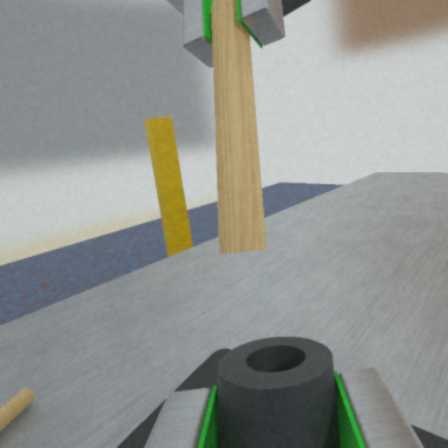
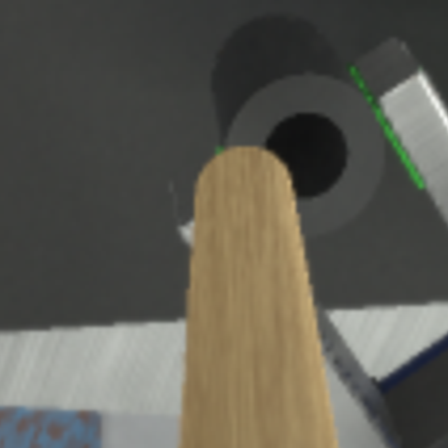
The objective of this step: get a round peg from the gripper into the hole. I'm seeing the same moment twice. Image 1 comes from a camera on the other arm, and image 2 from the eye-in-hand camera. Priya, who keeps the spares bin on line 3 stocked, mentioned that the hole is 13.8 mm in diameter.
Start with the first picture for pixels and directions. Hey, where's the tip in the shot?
[243, 251]
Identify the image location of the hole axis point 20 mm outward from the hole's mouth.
[272, 265]
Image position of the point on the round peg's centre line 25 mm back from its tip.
[238, 166]
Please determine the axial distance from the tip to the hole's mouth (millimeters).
23.2
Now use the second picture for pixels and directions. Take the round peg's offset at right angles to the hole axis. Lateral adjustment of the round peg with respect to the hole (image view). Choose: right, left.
Right
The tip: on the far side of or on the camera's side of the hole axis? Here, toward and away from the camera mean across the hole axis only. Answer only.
camera's side
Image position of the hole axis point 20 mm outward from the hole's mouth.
[325, 208]
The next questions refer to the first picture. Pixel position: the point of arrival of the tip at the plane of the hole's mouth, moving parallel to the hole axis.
[244, 344]
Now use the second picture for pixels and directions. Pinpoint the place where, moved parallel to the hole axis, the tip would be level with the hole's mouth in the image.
[232, 134]
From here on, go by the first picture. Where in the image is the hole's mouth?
[276, 357]
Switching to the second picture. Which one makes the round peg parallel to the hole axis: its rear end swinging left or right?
right
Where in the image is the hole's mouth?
[305, 155]
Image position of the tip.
[244, 194]
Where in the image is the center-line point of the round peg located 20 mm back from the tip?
[247, 265]
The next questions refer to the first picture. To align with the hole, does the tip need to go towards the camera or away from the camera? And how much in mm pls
9.7 mm towards
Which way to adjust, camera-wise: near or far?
Near.
